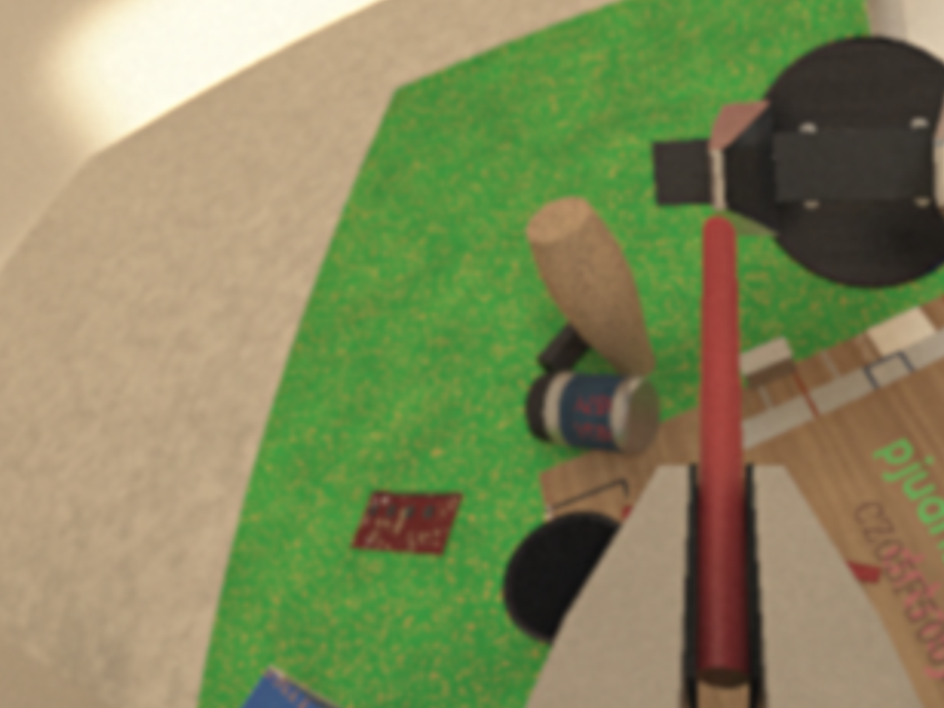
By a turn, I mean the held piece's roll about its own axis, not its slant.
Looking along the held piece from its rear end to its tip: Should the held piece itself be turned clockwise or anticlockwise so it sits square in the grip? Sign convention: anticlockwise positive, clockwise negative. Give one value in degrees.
-16.3

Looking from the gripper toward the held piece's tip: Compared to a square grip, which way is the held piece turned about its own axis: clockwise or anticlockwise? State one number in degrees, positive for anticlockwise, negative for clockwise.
16.3

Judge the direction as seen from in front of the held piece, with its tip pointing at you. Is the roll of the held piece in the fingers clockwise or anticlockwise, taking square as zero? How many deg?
clockwise, 16.3°

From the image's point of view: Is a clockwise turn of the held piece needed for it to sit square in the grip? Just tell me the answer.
yes
